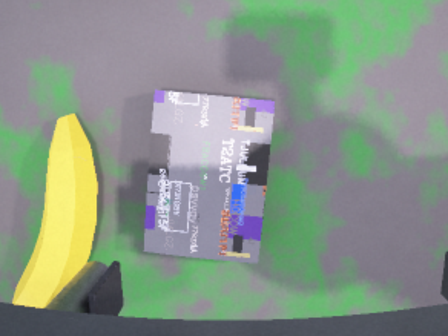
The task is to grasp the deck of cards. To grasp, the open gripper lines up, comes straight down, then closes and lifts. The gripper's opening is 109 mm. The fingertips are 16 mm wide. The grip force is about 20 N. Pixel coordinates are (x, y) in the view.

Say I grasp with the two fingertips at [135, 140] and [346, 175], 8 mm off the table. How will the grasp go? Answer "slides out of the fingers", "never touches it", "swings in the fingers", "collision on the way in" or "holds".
holds
